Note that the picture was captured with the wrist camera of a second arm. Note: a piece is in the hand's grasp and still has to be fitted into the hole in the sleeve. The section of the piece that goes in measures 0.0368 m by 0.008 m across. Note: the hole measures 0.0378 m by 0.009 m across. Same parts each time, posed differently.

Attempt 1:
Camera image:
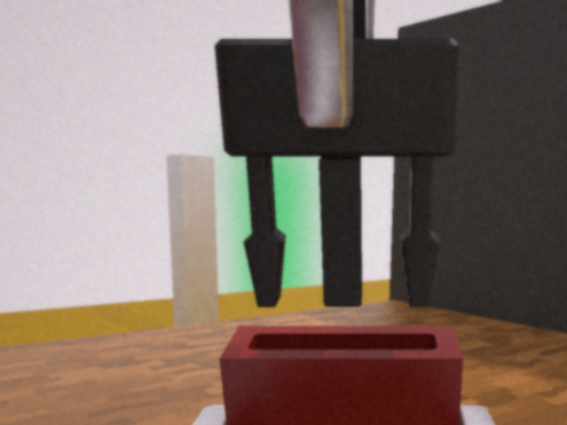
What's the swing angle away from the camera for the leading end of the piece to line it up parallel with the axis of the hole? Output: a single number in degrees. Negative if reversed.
0

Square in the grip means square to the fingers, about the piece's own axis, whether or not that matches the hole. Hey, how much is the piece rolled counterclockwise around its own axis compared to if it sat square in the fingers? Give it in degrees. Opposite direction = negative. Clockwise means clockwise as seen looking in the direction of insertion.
+8
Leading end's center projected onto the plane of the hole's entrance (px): (344, 341)
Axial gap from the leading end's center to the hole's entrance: 8.6 mm

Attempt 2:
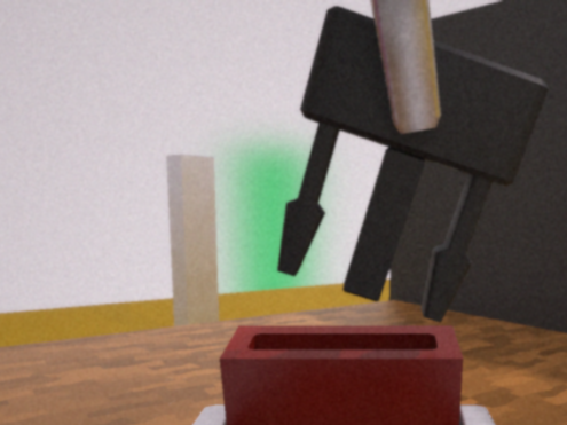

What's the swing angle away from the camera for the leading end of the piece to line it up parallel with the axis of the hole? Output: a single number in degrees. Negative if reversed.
+5

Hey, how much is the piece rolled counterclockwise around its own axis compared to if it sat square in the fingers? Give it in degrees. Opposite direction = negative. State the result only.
-2

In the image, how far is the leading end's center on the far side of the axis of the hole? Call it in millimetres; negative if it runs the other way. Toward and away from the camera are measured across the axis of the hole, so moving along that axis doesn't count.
-0.2
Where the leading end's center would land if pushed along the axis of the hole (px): (360, 341)
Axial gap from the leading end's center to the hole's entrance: 10.2 mm

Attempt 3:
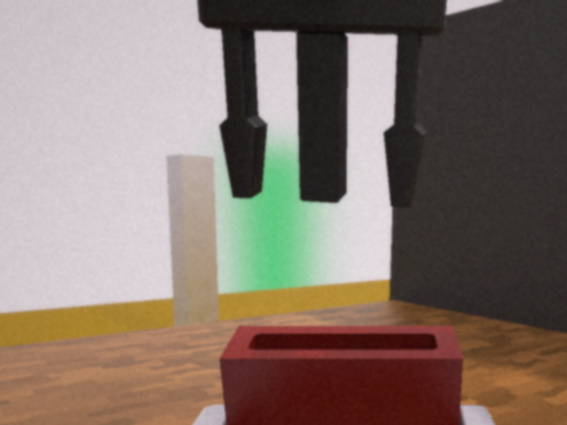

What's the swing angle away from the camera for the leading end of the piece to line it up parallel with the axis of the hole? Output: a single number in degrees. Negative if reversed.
-3

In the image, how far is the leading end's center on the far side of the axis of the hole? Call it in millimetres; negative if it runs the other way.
+1.0
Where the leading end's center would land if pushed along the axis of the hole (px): (328, 339)
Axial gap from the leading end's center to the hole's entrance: 28.5 mm

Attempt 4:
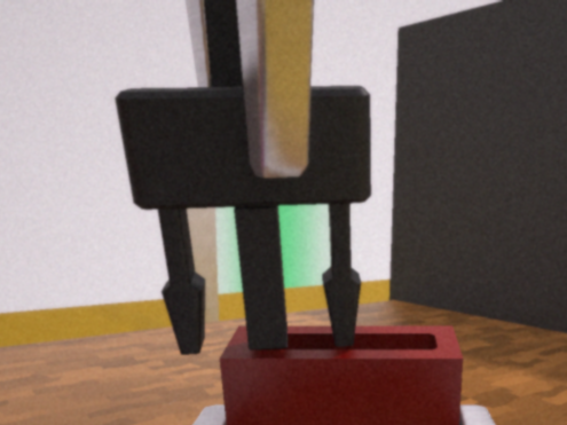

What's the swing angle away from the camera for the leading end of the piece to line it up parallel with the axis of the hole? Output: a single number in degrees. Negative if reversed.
-4

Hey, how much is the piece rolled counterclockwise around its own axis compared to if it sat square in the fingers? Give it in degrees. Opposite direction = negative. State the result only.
-24

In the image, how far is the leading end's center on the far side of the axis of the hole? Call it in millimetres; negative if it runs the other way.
-1.2
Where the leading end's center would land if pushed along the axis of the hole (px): (269, 347)
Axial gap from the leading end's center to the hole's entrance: 1.2 mm

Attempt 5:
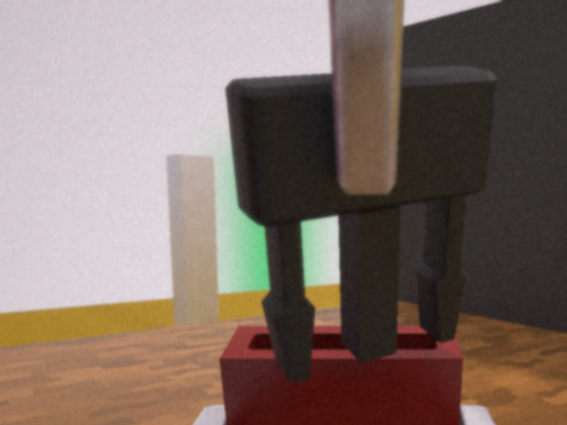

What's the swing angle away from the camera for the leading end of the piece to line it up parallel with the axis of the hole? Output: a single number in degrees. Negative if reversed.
-9

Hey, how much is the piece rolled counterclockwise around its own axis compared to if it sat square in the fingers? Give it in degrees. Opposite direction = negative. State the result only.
+27

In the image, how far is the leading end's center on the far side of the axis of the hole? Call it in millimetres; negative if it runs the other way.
-12.3
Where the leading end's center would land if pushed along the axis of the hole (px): (368, 365)
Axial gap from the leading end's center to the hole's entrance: 3.2 mm

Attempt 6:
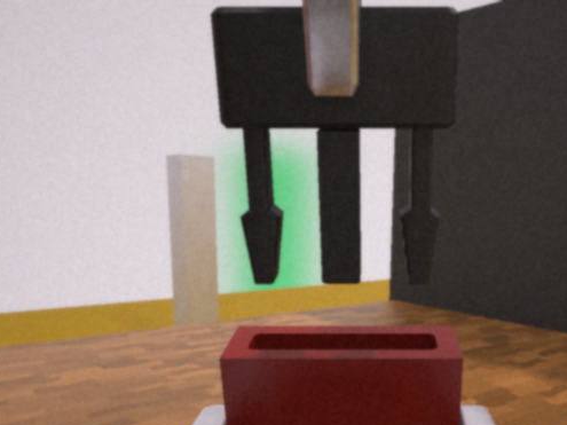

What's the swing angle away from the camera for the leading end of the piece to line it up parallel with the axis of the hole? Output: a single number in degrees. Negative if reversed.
0

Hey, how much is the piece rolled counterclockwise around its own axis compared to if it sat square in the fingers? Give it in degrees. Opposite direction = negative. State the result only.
0

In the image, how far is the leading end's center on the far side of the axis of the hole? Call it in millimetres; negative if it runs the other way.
0.0
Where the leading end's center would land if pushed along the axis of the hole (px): (343, 341)
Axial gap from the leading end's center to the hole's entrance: 13.2 mm

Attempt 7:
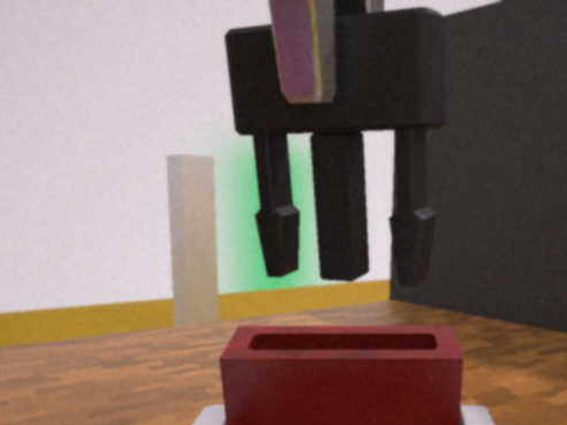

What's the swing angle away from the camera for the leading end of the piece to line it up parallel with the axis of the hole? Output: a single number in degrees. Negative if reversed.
+2

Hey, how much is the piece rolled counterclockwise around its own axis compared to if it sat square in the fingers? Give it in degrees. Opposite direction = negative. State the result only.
0

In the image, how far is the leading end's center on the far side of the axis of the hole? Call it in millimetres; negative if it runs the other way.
+4.9
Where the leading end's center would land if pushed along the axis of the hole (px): (346, 332)
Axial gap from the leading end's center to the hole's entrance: 12.2 mm

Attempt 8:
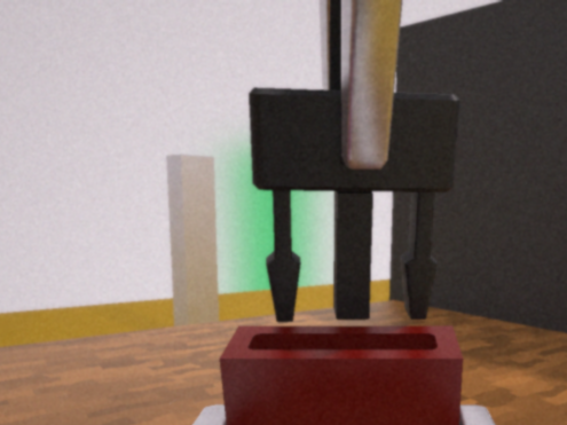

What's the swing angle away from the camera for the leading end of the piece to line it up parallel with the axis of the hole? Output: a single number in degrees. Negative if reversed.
-1

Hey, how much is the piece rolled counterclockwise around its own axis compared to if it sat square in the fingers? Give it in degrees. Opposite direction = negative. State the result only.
-6

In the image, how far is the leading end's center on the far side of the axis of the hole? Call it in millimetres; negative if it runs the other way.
+14.2
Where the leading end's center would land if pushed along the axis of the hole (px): (351, 317)
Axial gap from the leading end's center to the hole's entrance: 0.7 mm
